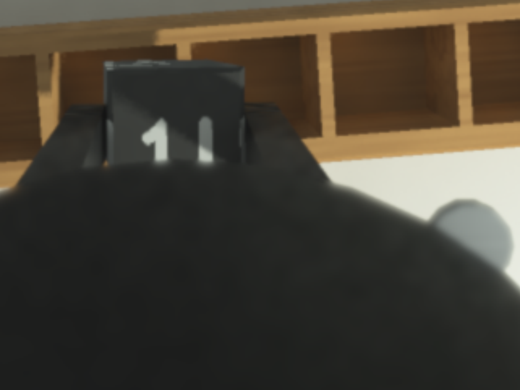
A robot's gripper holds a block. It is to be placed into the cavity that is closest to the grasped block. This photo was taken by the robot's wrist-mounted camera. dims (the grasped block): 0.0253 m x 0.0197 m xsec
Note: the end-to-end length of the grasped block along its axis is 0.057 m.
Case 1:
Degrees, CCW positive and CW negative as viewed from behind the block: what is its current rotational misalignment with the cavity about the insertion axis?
-3°
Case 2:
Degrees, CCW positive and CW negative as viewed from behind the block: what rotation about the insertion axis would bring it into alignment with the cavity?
3°
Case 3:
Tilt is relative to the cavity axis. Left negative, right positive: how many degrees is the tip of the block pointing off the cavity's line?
-3°
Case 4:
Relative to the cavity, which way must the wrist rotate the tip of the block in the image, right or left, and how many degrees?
Right, 3 degrees
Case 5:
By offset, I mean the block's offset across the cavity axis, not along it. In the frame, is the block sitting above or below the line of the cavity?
Above
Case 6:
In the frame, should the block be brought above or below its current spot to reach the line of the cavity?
Below
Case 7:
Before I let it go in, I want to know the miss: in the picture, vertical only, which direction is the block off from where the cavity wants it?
Up
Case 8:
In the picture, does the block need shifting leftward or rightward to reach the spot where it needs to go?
It needs shifting leftward.
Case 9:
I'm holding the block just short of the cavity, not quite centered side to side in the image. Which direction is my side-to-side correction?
Leftward.
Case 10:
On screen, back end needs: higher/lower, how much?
Lower, 5°
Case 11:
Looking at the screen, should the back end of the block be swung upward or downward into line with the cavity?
downward
